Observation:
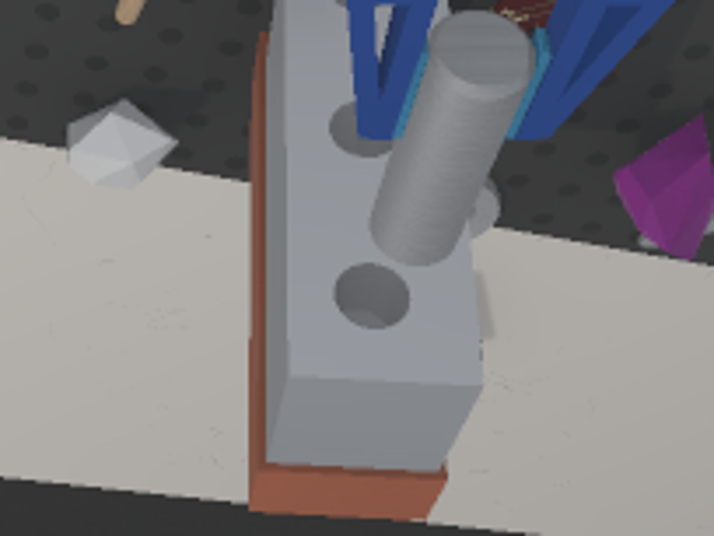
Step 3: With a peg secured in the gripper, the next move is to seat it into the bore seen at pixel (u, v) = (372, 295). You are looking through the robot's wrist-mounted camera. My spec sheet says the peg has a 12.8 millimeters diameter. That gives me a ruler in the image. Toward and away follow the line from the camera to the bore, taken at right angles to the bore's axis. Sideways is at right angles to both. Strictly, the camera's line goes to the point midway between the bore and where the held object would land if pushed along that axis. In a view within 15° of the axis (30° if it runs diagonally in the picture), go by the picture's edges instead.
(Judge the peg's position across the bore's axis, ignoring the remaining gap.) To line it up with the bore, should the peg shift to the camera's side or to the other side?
the other side
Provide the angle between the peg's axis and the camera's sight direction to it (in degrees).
31 degrees
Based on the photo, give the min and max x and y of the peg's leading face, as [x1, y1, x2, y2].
[375, 199, 449, 263]
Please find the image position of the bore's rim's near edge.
[361, 326]
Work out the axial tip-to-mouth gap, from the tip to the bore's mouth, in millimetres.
44 mm
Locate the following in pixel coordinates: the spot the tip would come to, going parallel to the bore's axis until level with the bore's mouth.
[363, 369]
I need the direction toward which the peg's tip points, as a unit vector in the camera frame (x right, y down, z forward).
[0.00, 0.47, 0.88]
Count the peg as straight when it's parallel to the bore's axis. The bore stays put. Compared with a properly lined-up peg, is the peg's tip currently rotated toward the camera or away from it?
The tip is rotated 4° away from the camera.
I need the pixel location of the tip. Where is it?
[412, 230]
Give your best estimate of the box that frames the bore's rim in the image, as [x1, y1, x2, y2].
[334, 263, 410, 329]
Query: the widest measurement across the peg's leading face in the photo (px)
75 px
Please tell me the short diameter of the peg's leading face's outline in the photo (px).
63 px
